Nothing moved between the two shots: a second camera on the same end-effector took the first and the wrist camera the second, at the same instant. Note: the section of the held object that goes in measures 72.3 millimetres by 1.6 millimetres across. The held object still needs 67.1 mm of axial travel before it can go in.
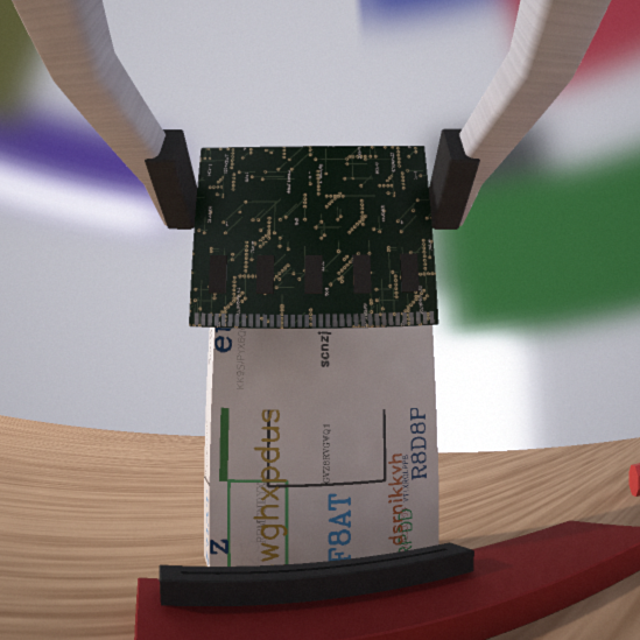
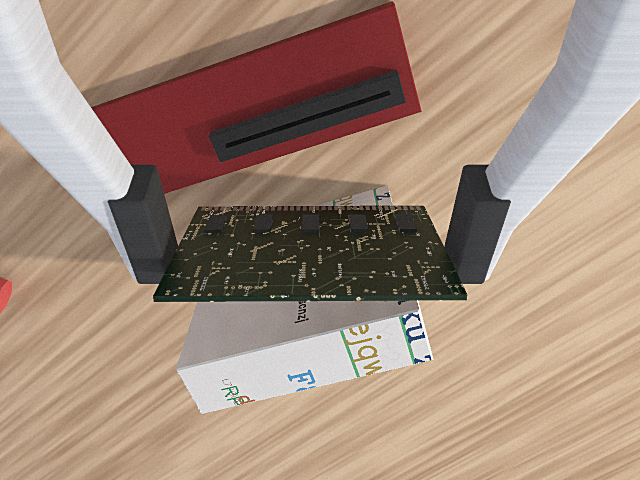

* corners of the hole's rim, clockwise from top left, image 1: [185, 571], [441, 549], [445, 550], [185, 573]
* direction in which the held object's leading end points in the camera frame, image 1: [0.01, 0.93, -0.36]
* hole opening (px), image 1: [325, 567]
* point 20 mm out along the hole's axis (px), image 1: [324, 497]
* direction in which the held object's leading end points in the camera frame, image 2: [-0.01, -0.42, 0.91]
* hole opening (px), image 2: [305, 120]

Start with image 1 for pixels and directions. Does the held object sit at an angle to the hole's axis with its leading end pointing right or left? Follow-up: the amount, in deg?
1 degree right
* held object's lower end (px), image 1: [313, 328]

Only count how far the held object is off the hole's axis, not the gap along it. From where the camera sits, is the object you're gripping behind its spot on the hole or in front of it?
Behind

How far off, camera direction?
8 mm too far from the camera.
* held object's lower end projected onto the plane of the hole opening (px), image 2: [313, 138]

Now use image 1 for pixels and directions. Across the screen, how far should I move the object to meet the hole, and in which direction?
3 mm to the right

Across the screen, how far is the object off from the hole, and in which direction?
3 mm to the left

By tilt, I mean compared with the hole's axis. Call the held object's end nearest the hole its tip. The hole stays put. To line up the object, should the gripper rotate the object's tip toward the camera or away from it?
Rotate the tip 5° toward the camera.

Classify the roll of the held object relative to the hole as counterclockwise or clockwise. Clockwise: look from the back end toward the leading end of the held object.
clockwise

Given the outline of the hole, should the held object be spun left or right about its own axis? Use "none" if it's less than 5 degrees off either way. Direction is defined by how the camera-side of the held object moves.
right
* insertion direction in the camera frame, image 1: [0.00, 0.90, -0.43]
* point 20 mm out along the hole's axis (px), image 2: [304, 135]
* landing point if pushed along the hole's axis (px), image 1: [313, 559]
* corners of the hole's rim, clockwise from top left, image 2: [227, 143], [386, 91], [388, 95], [228, 147]
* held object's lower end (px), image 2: [311, 208]
